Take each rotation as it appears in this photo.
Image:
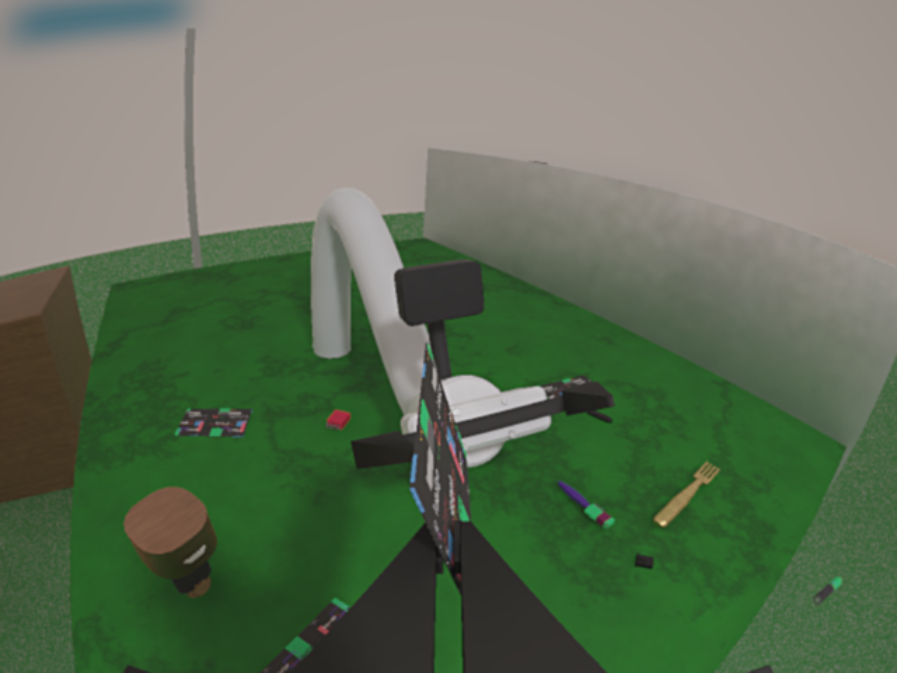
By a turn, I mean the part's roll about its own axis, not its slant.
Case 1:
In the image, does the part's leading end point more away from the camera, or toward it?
away
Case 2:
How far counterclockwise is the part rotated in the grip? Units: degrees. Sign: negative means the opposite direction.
16.8
